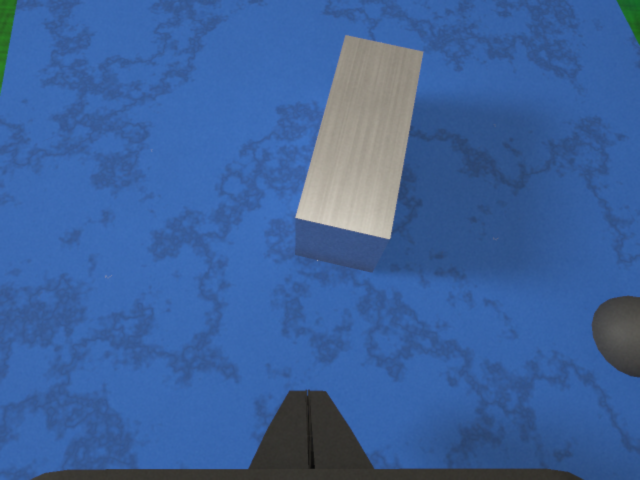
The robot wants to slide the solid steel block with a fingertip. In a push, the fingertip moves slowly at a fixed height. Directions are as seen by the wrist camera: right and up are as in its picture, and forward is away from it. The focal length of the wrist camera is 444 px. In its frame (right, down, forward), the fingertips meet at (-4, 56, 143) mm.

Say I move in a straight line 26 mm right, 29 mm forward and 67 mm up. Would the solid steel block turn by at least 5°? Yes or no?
Yes
